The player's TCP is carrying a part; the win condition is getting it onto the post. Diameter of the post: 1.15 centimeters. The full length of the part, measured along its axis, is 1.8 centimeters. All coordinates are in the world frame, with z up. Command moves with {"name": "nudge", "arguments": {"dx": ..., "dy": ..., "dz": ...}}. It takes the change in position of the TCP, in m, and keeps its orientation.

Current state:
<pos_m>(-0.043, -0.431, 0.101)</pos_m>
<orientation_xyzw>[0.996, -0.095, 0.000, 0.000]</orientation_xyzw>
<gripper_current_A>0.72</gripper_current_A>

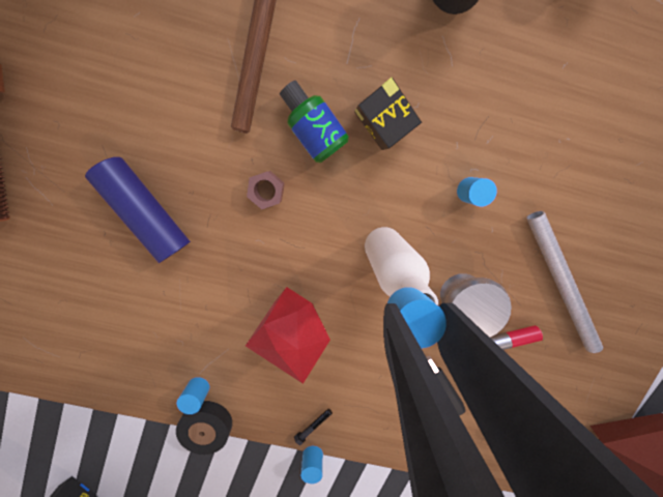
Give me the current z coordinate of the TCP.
0.101

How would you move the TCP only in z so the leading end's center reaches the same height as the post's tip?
{"name": "nudge", "arguments": {"dx": 0.000, "dy": 0.000, "dz": -0.004}}

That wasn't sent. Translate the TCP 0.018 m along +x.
{"name": "nudge", "arguments": {"dx": 0.018, "dy": 0.000, "dz": 0.000}}
